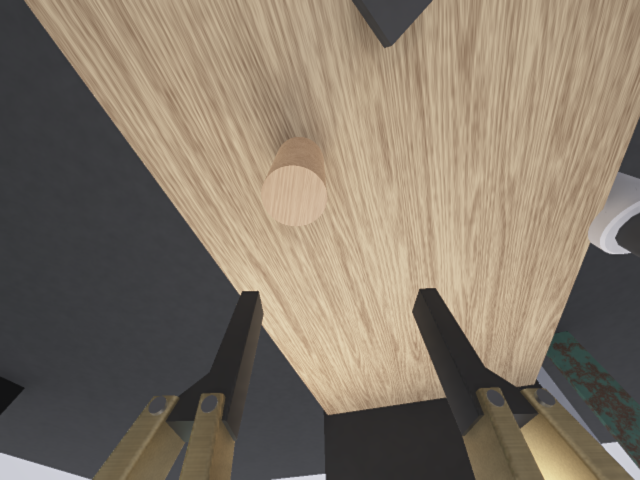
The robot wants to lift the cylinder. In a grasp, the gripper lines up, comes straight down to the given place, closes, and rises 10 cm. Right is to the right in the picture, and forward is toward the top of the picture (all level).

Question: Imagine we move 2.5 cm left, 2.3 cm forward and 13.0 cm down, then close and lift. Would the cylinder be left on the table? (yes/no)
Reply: no
